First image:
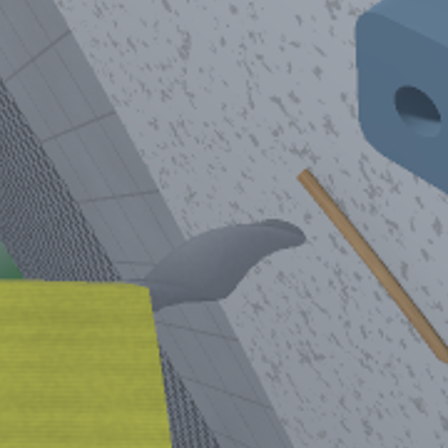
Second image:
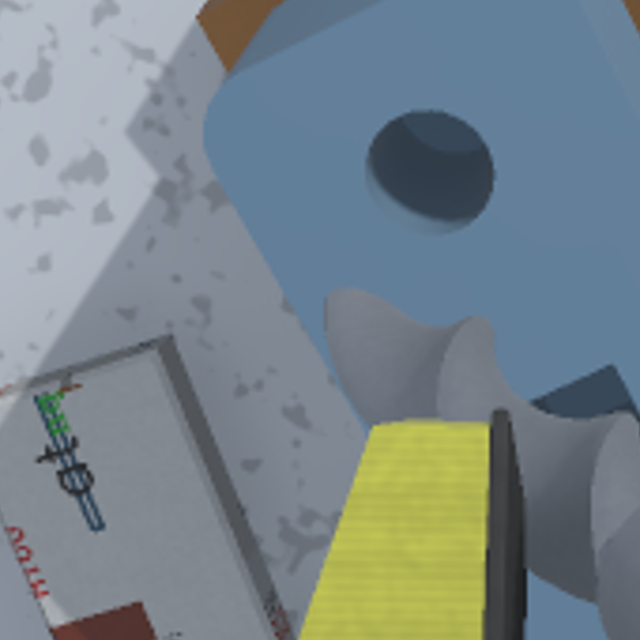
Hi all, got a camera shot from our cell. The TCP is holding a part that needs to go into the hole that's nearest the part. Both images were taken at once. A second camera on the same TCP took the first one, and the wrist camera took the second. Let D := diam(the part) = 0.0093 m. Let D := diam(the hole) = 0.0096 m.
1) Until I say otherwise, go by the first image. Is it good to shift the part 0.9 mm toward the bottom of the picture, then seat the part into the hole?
Not yet. That move goes the wrong way. Swing the part's tail end 9° toward the bottom of the picture and 21° further from the camera, pivoting on its leading end. Move the part 0.9 mm toward the top of the picture. Then slide it straight in.
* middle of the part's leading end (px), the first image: (280, 233)
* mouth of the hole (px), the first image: (417, 111)
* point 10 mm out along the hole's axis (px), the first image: (378, 144)
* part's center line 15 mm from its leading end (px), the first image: (211, 266)
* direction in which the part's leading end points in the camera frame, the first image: [0.75, -0.37, 0.55]
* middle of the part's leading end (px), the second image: (383, 339)
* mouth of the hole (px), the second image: (429, 173)
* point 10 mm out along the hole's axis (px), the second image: (416, 213)
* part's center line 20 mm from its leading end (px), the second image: (483, 416)
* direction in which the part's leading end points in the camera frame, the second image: [-0.39, -0.29, 0.88]
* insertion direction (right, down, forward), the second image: [-0.01, -0.42, 0.91]
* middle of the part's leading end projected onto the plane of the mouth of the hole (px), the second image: (431, 185)
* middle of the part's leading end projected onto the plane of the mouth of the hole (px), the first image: (421, 115)
